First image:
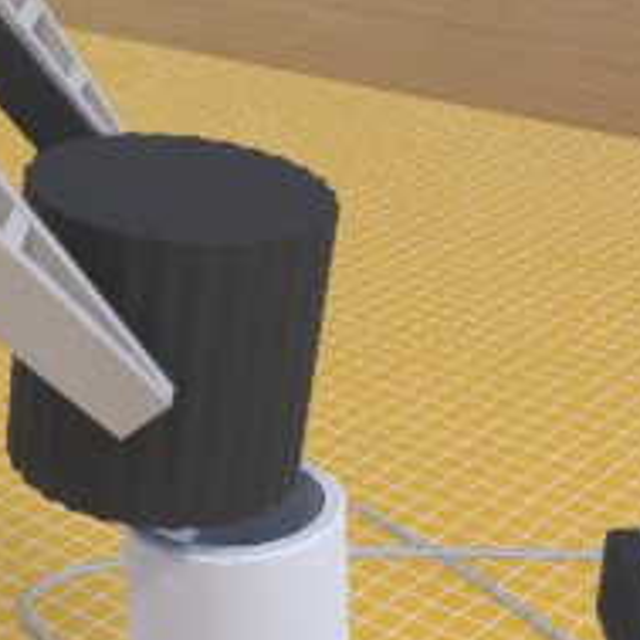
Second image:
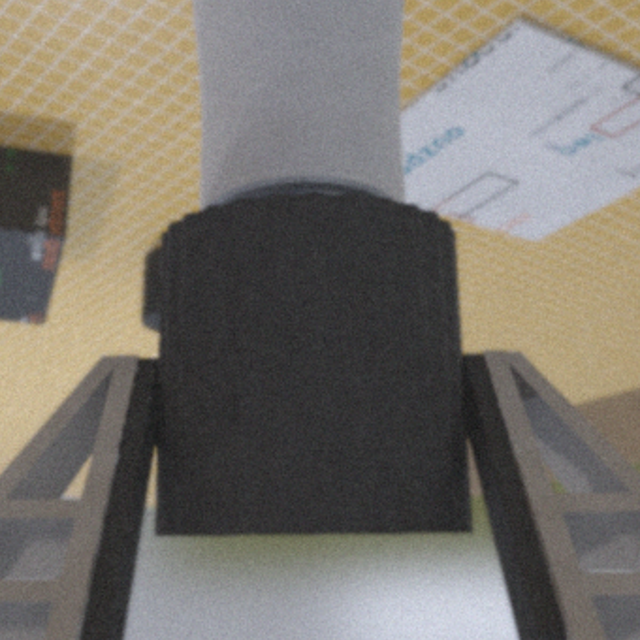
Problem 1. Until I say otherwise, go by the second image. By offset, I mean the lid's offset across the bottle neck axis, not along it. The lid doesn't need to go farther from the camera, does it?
Yes, it does.

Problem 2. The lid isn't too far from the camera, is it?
No, it isn't.

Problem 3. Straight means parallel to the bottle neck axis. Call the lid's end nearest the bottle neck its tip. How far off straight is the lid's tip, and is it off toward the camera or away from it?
9°, toward the camera
